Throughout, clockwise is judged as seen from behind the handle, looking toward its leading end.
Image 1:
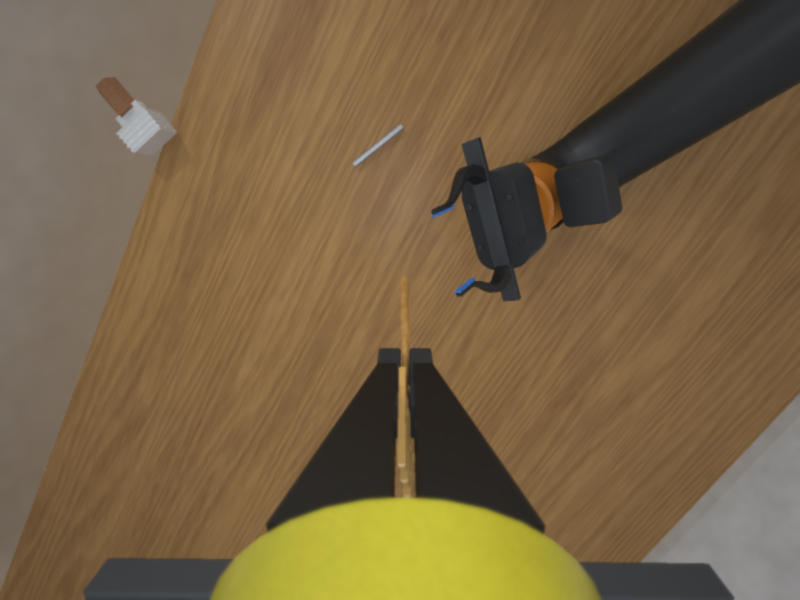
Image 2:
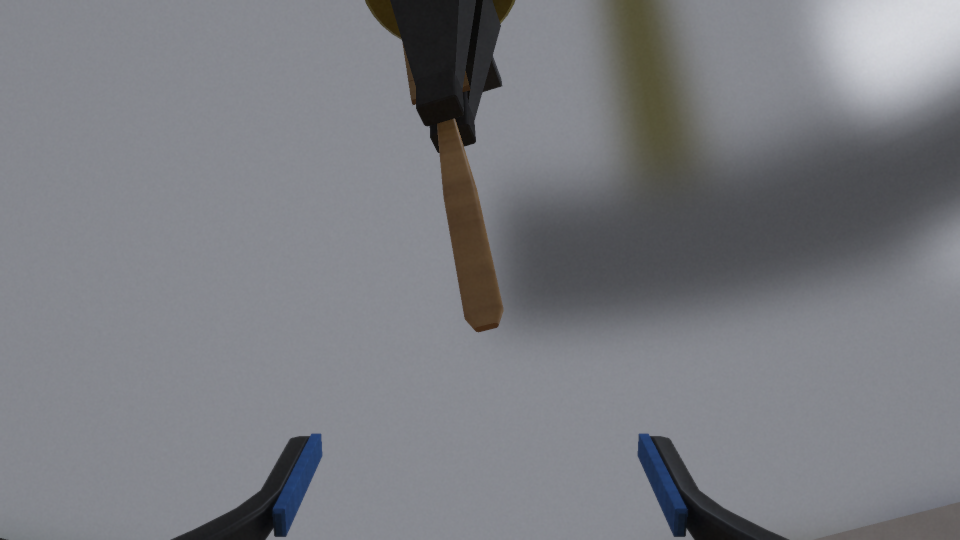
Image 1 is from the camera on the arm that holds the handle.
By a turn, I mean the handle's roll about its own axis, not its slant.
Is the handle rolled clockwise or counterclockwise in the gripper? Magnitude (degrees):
counterclockwise, 7 degrees
